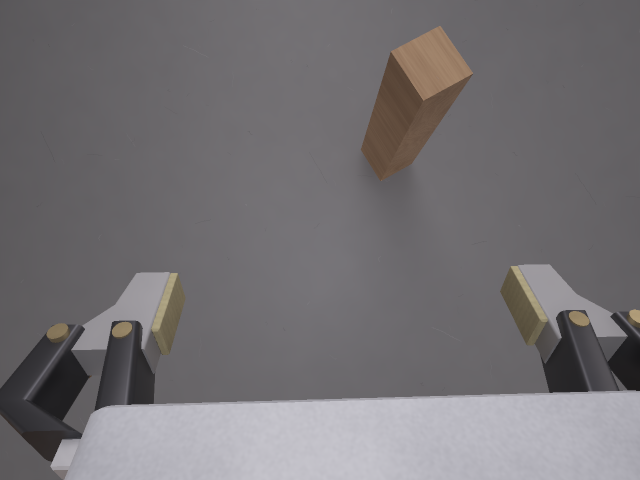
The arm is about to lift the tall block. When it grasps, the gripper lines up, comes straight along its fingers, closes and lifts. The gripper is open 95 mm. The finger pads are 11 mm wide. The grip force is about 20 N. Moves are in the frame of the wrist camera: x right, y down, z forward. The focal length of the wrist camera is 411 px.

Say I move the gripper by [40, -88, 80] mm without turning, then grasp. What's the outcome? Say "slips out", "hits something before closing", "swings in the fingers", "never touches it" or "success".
success
